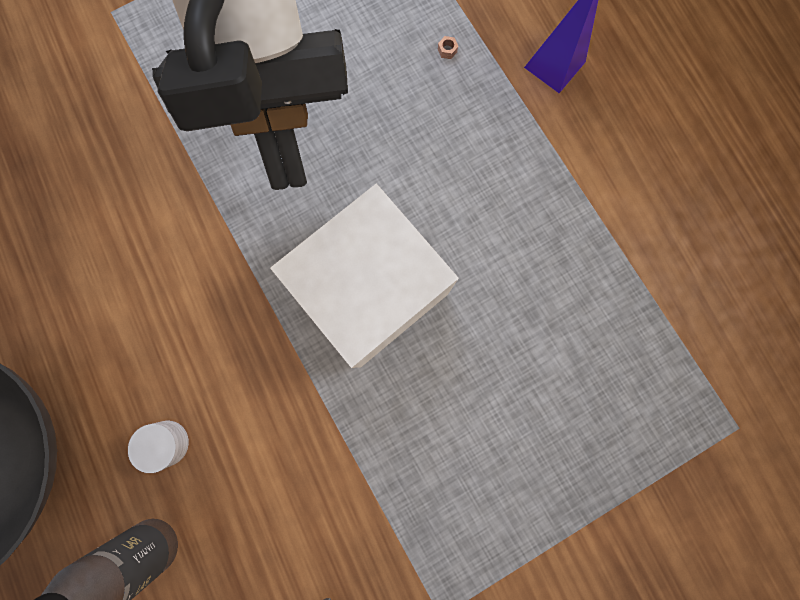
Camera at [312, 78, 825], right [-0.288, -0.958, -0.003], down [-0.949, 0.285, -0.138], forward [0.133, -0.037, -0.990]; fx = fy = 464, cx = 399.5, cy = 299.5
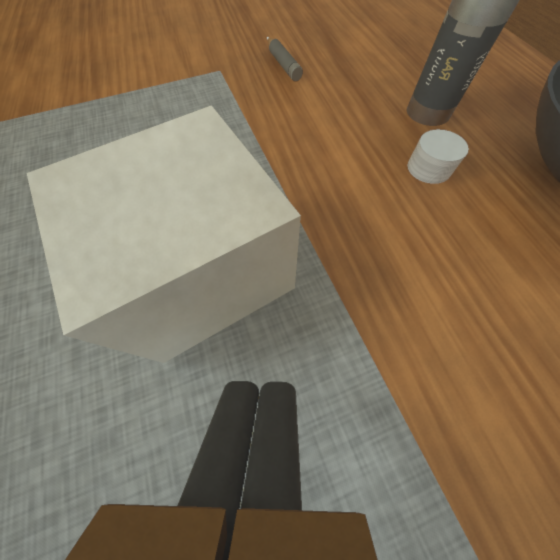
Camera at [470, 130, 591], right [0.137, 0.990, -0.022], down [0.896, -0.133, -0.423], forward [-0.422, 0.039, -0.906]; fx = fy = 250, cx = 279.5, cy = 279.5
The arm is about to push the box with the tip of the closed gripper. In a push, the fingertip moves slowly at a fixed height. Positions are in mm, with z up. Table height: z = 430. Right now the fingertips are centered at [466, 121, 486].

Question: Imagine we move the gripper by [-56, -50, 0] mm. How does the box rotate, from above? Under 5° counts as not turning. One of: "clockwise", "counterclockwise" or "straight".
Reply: clockwise

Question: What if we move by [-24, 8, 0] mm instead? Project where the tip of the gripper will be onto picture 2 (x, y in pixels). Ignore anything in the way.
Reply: [272, 326]

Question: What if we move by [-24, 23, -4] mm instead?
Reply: [306, 324]
